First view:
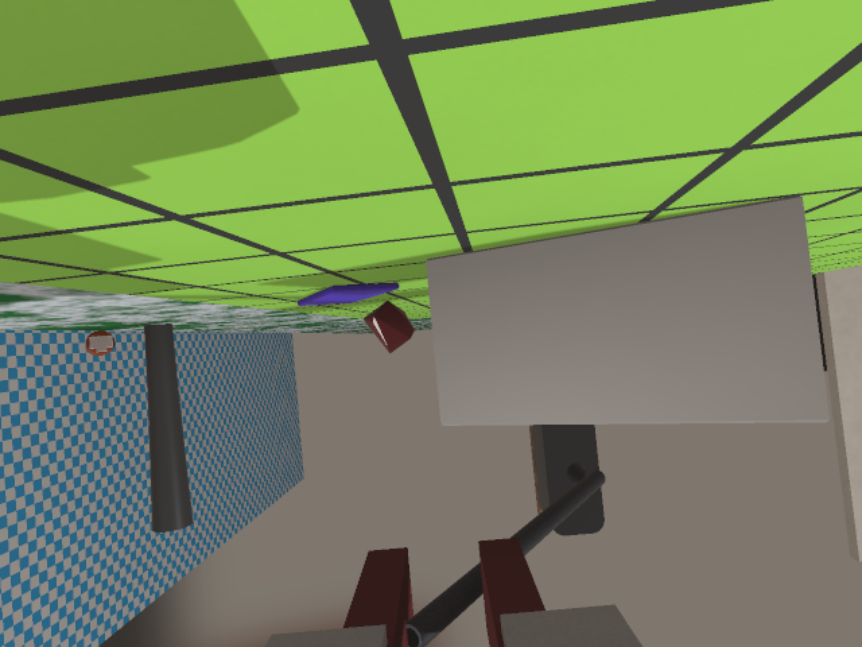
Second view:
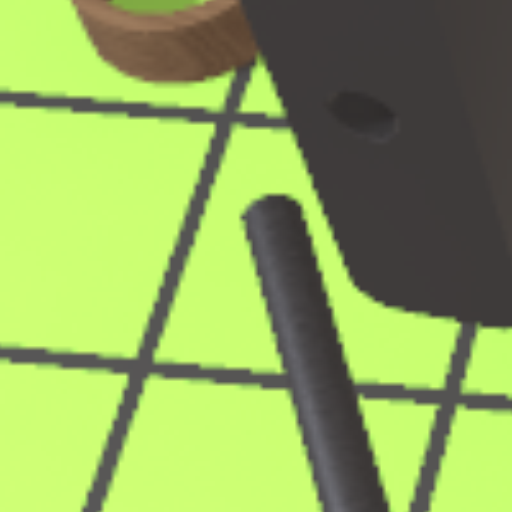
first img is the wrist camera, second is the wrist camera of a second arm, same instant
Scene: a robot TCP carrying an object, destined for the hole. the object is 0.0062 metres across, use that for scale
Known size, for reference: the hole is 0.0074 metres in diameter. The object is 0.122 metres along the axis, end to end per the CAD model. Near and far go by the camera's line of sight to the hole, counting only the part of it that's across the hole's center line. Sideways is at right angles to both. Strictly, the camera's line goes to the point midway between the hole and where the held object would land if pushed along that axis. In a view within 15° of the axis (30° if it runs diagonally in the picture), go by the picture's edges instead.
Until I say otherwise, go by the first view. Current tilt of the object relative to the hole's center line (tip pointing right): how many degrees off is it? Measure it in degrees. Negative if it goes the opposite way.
33

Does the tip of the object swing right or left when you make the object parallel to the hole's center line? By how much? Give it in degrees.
left, 33°

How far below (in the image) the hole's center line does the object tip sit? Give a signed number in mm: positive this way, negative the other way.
-1

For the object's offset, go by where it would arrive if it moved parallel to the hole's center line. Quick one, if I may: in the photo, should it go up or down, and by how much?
Down, 1 mm
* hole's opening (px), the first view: [576, 472]
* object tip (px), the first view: [597, 477]
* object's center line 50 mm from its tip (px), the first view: [545, 522]
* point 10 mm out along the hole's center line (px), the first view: [582, 478]
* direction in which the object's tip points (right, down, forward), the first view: [0.56, -0.05, 0.83]
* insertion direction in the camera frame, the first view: [0.02, 0.04, 1.00]
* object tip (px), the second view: [272, 214]
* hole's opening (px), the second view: [362, 116]
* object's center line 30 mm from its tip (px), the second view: [337, 444]
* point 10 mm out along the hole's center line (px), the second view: [329, 191]
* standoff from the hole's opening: 14 mm
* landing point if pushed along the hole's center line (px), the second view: [319, 111]
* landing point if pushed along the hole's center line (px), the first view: [588, 469]
